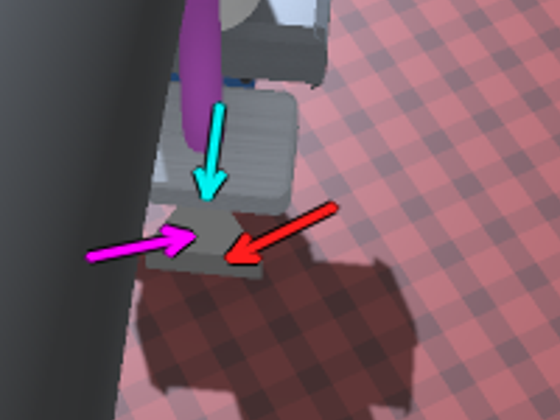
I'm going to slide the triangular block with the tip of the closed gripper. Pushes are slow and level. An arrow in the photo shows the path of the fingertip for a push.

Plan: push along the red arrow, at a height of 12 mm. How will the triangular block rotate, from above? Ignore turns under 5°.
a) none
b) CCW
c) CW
c
